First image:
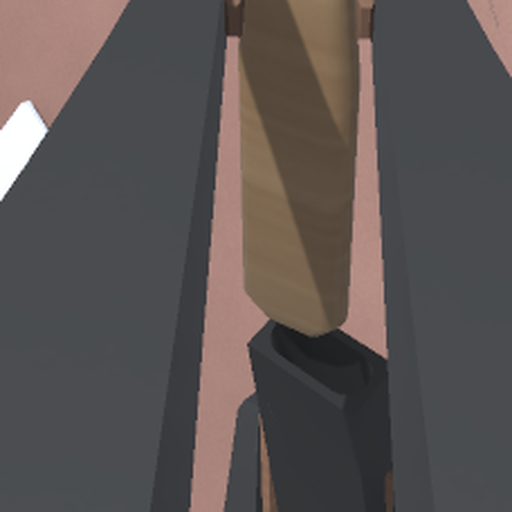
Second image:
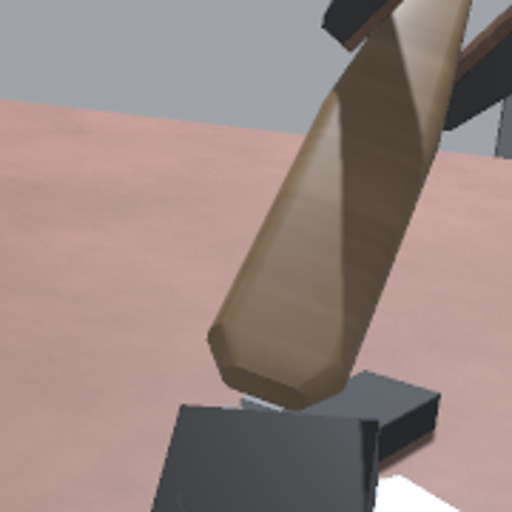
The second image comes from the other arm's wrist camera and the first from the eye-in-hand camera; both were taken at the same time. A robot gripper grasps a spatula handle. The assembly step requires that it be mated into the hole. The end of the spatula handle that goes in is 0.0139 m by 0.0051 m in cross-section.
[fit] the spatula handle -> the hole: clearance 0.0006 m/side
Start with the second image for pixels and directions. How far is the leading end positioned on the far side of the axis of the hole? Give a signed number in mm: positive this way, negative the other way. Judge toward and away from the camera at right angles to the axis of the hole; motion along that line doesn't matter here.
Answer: -0.6
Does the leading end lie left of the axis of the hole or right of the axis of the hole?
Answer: left
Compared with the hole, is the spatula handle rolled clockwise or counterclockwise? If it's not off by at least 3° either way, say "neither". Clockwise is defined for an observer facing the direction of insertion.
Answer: counterclockwise
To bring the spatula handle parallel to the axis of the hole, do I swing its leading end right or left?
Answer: right
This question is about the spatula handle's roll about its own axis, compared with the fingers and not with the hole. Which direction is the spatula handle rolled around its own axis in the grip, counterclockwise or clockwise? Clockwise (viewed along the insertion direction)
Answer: clockwise
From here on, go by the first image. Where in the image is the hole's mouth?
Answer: (319, 353)
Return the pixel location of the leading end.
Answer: (294, 317)
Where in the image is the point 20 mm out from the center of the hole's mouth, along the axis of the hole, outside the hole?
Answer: (303, 241)
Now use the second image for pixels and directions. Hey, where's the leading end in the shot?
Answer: (263, 388)
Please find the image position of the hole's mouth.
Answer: (280, 446)
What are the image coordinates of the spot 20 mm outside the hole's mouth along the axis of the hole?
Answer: (310, 300)
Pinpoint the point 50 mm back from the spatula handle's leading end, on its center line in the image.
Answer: (393, 96)
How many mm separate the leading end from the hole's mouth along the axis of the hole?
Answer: 6.1 mm
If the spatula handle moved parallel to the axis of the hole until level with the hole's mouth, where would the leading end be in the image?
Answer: (252, 436)
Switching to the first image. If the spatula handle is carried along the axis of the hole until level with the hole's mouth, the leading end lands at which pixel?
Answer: (300, 350)
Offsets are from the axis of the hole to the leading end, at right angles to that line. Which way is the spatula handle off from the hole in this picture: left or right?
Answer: left
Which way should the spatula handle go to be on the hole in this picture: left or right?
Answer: right
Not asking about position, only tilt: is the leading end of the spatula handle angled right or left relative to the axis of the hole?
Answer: left
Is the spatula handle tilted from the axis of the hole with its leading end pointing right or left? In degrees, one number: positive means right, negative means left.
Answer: -6
